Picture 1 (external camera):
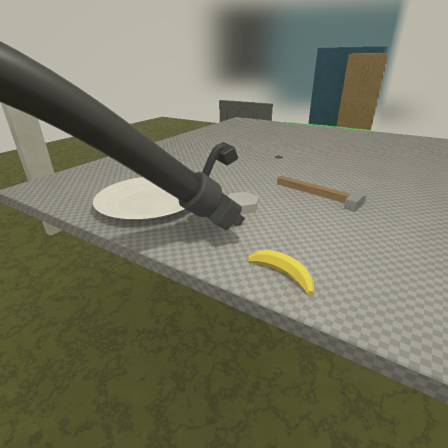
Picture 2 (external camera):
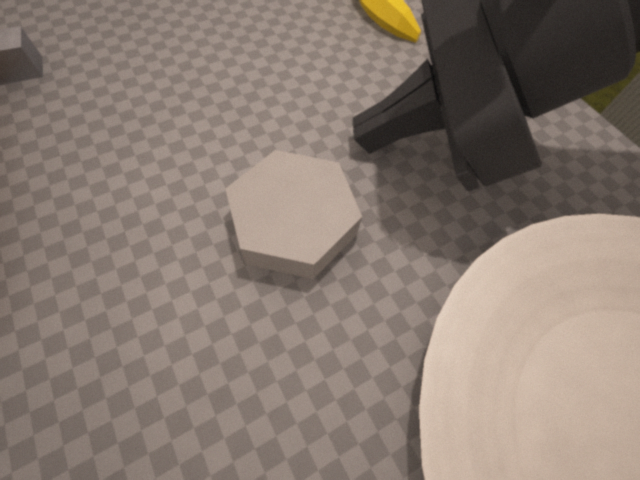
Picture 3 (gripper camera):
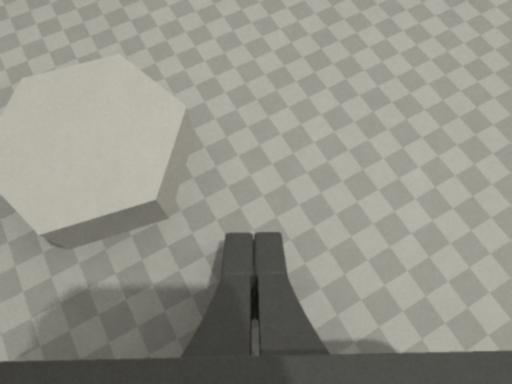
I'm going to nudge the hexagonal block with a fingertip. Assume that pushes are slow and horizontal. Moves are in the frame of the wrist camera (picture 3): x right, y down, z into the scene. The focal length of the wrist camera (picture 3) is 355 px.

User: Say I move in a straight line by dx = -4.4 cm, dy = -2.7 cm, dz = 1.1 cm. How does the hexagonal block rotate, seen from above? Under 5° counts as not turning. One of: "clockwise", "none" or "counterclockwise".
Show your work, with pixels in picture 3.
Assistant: The push goes from [253, 254] to [137, 179].
In picture 3, it goes mostly left.
The center of mass is at [95, 148]. Projected to the push's height, it's at [98, 151].
The push's line passes through the center of mass.
Pushing left, through the center of mass, slides it with almost no turn.
Answer: none

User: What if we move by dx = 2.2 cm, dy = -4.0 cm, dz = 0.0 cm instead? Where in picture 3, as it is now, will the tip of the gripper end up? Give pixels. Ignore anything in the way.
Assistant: [315, 139]

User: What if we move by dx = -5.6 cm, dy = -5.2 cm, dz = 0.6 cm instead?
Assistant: [100, 110]

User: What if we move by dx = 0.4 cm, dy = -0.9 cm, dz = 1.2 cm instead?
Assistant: [263, 226]

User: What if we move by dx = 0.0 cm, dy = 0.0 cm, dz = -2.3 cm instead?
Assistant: [253, 269]
